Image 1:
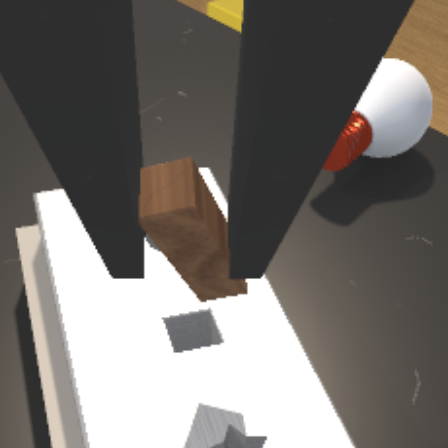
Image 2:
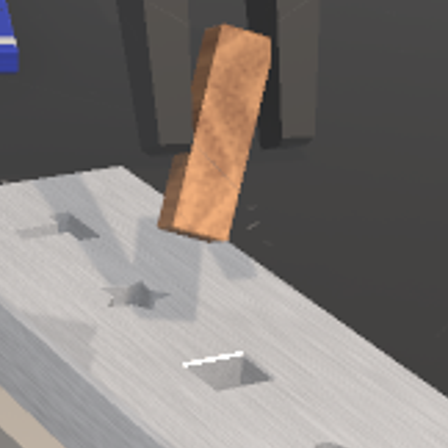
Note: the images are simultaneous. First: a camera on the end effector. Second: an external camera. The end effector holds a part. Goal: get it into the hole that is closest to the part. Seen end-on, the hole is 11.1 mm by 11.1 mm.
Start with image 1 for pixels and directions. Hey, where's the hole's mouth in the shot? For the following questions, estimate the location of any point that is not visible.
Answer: x=193, y=330
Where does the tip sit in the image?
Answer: x=222, y=276
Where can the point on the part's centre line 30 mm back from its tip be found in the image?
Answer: x=174, y=203
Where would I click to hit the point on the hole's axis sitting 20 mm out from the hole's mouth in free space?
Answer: x=193, y=262
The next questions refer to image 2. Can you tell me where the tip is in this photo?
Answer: x=191, y=235
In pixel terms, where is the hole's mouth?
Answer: x=229, y=371
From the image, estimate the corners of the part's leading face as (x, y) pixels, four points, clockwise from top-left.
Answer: x=156, y=228, x=172, y=227, x=226, y=242, x=209, y=243
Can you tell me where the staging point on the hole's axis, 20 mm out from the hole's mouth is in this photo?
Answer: x=234, y=260
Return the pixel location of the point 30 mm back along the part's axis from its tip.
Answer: x=233, y=63
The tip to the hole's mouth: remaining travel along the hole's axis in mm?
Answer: 22.0 mm
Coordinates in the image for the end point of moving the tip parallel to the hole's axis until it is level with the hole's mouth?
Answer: x=186, y=356
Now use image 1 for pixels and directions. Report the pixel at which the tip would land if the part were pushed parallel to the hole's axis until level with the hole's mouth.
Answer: x=220, y=351
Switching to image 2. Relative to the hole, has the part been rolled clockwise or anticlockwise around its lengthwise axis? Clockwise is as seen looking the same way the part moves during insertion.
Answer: Clockwise
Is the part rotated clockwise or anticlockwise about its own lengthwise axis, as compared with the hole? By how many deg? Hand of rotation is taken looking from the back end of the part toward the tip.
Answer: Clockwise, 15.2 degrees
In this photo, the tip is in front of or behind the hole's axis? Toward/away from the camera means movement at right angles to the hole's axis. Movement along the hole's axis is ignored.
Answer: Behind
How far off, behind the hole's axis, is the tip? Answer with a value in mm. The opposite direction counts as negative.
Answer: +5.0
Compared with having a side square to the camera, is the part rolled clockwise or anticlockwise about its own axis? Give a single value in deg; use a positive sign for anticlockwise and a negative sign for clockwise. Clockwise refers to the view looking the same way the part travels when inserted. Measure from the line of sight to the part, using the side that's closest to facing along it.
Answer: +16.0
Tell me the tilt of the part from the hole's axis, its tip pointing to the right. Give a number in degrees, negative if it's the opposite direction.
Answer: -11.3
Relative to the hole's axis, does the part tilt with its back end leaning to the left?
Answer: No
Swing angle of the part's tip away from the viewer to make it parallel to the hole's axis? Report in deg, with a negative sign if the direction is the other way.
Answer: +27.0
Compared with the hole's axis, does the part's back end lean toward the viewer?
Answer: No
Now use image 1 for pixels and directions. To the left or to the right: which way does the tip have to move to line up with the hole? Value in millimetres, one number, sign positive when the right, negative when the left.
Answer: -6.1
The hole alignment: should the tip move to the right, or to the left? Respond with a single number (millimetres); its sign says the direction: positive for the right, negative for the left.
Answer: -6.1
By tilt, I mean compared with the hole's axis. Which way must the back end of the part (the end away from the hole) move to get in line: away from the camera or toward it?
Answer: Away from the camera
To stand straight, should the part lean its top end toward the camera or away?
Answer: away
